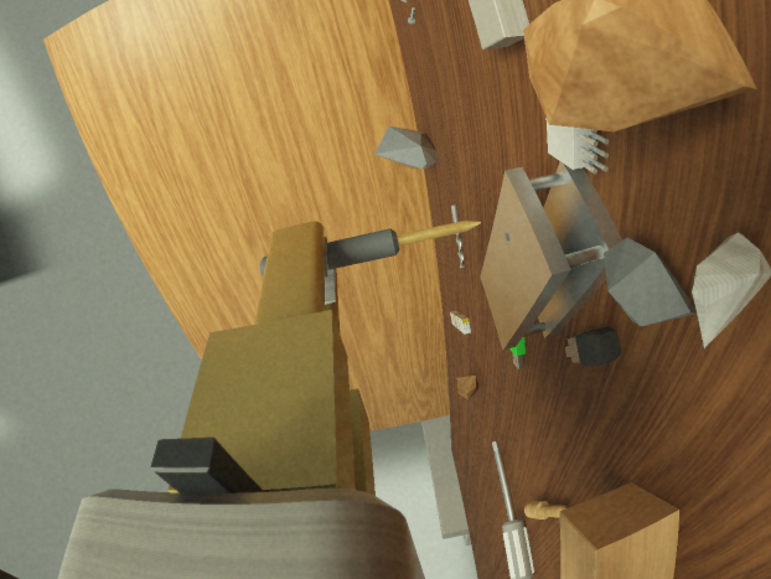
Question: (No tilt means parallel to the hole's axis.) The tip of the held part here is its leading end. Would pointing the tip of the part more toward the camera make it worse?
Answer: Yes

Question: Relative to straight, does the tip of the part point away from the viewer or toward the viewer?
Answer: toward

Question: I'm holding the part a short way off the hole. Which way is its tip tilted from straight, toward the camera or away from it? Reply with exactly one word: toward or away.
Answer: toward

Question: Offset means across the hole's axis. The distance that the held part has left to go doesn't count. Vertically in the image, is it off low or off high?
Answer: High

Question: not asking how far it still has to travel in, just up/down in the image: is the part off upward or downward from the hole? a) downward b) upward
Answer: b
